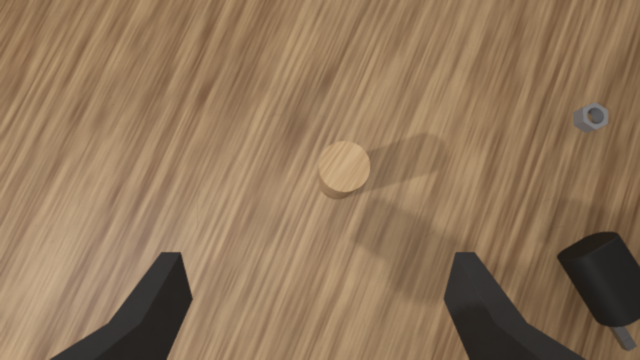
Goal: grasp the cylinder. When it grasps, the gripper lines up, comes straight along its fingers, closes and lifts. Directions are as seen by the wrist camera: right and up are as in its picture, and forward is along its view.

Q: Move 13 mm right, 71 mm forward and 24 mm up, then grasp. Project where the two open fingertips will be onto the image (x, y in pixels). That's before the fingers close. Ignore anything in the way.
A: (261, 197) and (422, 198)

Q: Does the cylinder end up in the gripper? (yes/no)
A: yes
